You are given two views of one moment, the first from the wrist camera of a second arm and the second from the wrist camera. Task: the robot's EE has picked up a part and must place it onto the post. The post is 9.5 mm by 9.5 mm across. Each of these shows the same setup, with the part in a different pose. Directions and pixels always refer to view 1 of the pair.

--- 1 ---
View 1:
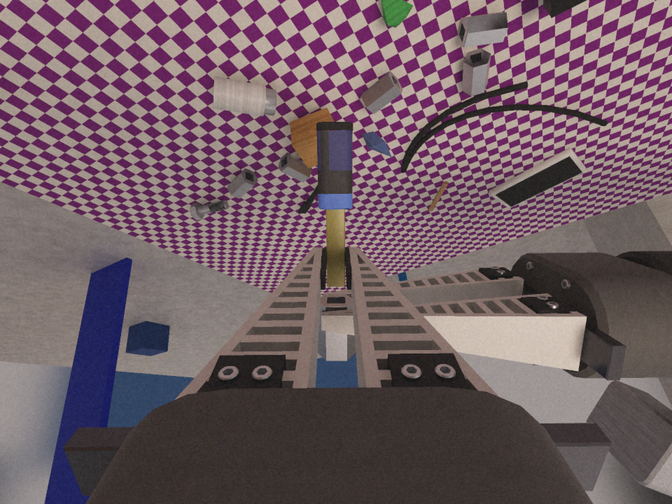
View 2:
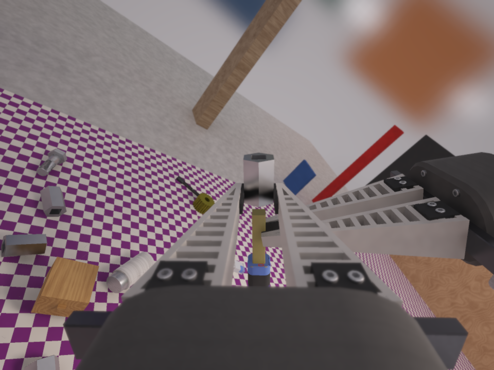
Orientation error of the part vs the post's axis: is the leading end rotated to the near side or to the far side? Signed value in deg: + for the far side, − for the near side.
0
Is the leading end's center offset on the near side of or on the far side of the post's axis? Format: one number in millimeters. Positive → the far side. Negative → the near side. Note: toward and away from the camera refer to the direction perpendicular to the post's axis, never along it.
0.0
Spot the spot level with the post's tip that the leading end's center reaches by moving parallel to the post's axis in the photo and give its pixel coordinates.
(336, 283)
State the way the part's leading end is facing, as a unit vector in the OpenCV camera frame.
[-0.01, -0.97, -0.23]

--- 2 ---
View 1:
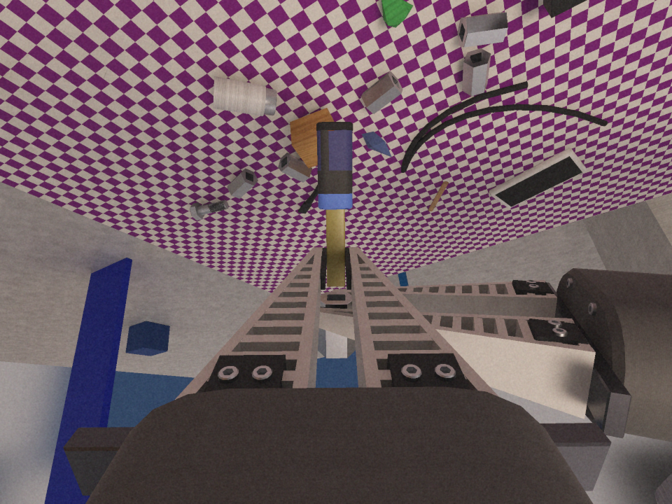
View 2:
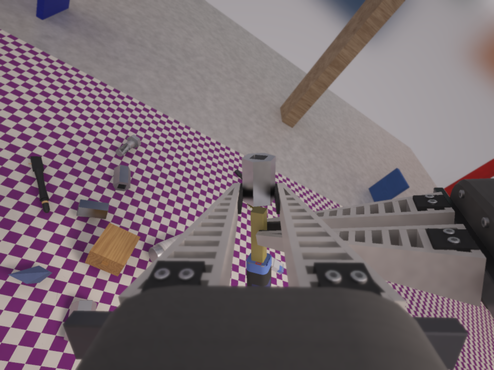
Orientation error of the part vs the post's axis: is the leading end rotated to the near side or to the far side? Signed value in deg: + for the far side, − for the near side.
0
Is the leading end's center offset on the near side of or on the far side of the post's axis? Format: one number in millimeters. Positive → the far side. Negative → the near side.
0.0
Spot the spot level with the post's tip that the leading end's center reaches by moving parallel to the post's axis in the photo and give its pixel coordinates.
(336, 283)
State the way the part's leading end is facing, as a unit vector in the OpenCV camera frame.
[-0.01, -0.97, -0.23]
